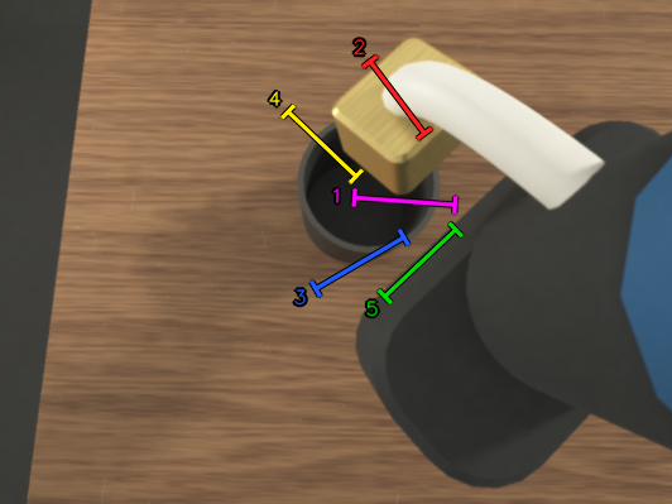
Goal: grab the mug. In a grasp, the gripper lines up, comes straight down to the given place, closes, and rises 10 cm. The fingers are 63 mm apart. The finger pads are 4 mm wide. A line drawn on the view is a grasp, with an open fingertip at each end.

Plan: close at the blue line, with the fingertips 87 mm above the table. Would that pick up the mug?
No
